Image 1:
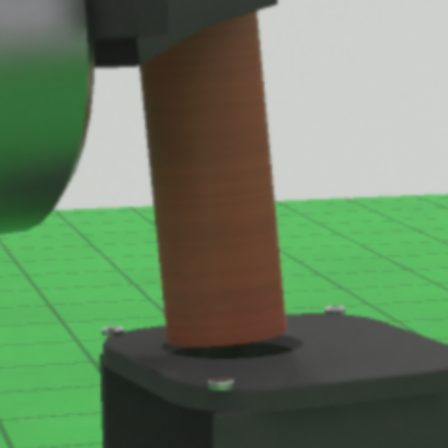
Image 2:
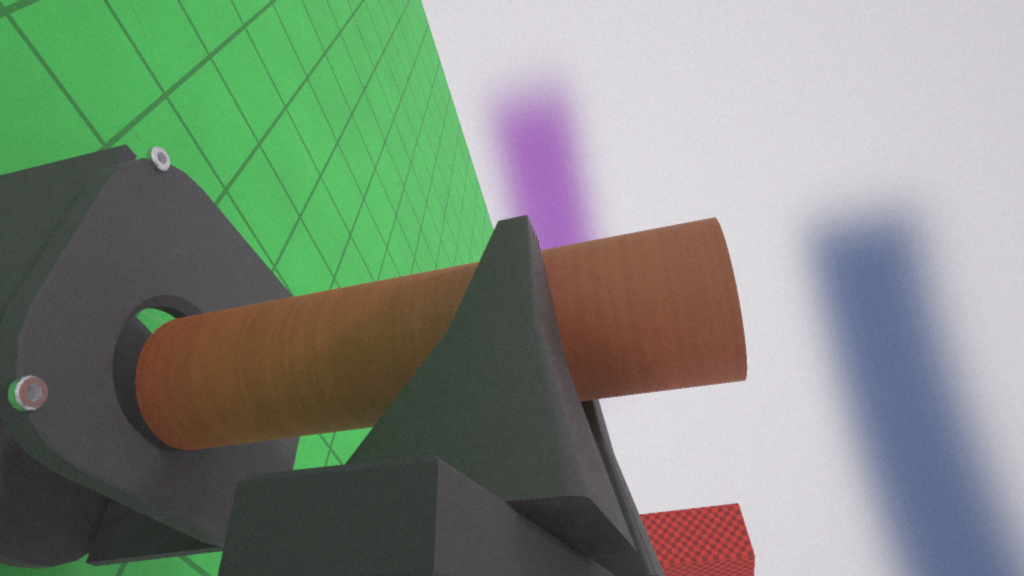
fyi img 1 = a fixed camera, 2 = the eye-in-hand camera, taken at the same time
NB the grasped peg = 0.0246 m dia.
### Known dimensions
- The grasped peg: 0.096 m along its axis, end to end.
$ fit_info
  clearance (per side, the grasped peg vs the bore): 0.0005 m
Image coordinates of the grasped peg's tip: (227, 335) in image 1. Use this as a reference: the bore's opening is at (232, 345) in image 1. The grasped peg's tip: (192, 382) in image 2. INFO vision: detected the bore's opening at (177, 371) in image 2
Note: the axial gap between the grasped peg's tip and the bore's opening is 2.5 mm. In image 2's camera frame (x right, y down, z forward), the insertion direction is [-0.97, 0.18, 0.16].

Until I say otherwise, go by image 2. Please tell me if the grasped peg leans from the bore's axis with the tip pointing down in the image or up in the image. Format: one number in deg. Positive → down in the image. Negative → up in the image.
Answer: -1

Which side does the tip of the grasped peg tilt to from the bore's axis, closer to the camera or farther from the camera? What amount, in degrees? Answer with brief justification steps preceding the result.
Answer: If it were straight, the grasped peg would be seen about 52° from end-on
It's seen about 47° from end-on
Its tail end leans 52 - 47 = 5° closer to the camera, so its tip points farther from the camera
So: Farther, 5 degrees

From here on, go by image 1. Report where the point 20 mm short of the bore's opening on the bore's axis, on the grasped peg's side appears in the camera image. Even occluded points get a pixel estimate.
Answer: (230, 249)

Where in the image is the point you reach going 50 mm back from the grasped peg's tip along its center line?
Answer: (203, 91)

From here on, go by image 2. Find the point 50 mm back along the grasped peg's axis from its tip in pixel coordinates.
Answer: (440, 343)

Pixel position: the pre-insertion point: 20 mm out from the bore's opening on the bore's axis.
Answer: (274, 354)

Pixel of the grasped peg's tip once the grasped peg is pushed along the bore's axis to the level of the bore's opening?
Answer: (180, 384)

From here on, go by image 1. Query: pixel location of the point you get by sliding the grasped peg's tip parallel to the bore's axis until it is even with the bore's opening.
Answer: (227, 347)
